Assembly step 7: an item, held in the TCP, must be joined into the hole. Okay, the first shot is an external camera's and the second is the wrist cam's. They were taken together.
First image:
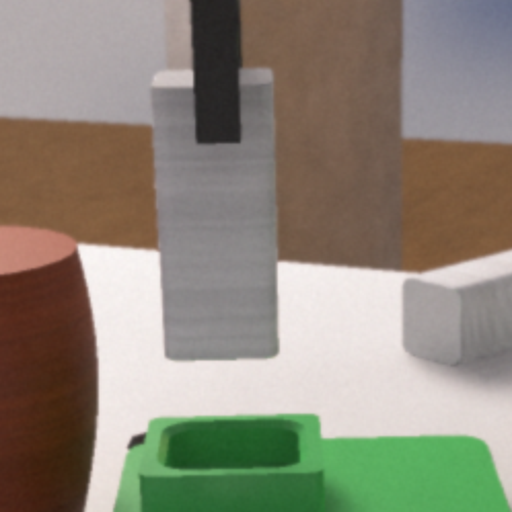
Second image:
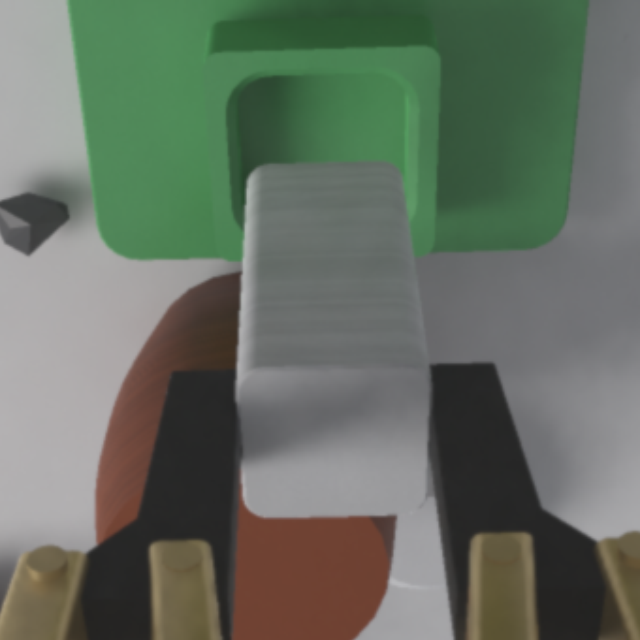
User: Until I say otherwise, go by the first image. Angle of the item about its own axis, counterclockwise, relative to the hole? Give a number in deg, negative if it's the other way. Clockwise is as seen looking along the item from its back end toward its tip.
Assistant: 0.0
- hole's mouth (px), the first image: (232, 443)
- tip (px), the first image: (222, 344)
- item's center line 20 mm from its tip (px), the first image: (219, 256)
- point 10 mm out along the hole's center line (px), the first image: (231, 402)
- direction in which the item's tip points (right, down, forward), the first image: [0.03, 0.92, 0.40]
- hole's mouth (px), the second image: (323, 159)
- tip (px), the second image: (325, 231)
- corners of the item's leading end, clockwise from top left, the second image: (245, 163), (403, 158), (400, 294), (253, 298)
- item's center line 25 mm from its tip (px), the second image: (329, 311)
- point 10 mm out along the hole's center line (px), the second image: (324, 185)
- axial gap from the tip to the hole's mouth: 23.7 mm
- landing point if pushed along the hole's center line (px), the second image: (323, 167)
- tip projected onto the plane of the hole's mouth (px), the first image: (226, 443)
